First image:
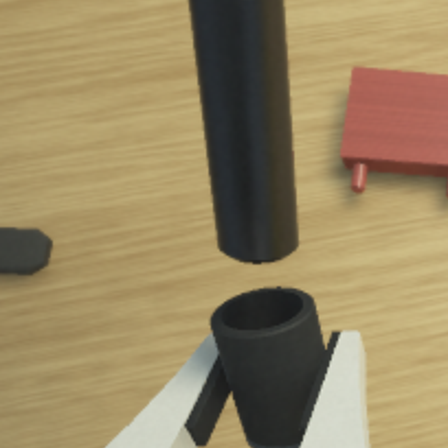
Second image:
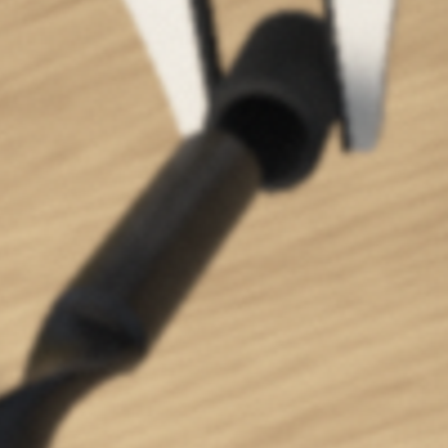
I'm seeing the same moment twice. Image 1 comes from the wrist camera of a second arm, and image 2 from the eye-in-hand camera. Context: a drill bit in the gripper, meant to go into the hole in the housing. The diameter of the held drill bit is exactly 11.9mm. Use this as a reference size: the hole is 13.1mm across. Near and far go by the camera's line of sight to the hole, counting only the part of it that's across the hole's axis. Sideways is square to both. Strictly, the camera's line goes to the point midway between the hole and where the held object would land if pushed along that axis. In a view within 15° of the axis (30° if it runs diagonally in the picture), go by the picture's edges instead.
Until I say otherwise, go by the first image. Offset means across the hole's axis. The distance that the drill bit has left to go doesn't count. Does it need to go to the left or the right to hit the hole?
left
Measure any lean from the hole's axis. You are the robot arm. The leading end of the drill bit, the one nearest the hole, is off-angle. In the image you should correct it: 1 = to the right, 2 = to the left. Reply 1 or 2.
1
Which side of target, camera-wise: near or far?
Near.
